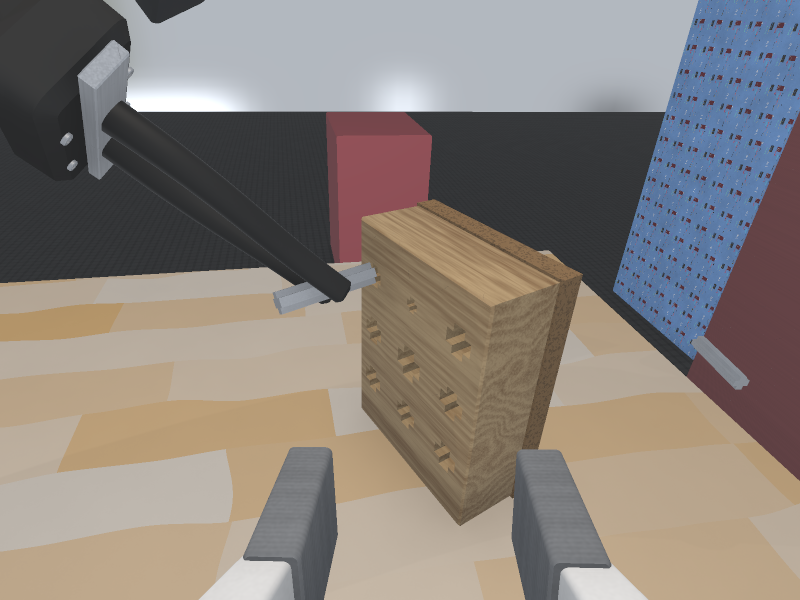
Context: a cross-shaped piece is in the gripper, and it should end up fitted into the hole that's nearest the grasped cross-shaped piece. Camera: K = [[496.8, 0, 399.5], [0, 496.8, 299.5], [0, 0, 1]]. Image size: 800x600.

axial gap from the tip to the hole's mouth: 0.0019 m
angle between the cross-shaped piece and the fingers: 52 degrees
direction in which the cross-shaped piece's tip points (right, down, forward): [0.84, -0.31, 0.46]
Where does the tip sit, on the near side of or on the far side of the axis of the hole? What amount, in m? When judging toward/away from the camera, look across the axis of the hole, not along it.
0.0010 m to the near side
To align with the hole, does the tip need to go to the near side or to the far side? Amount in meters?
0.0010 m to the far side
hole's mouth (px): (374, 275)
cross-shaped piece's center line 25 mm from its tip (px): (327, 287)
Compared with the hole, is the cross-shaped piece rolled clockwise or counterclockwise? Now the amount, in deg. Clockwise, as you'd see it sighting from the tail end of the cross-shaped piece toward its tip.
30 degrees counterclockwise
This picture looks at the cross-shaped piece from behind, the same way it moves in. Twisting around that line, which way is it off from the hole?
Counterclockwise.
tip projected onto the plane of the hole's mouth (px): (374, 272)
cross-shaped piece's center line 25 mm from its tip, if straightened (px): (327, 284)
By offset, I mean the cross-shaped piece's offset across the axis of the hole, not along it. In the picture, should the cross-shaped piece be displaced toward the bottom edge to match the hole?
Yes
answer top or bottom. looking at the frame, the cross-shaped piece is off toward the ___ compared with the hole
top
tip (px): (371, 272)
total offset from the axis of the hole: 0.0020 m
